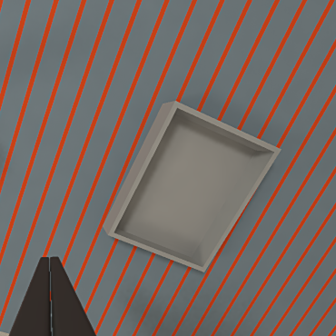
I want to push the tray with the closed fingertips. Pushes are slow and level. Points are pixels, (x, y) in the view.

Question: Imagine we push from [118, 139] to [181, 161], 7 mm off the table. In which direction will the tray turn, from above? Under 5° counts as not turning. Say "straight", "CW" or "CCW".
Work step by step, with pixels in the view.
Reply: In the view, it goes mostly right.
The center of mass is at [181, 190].
The push's line passes above the center of mass.
Pushing right, above the center of mass, turns it clockwise.
Answer: CW
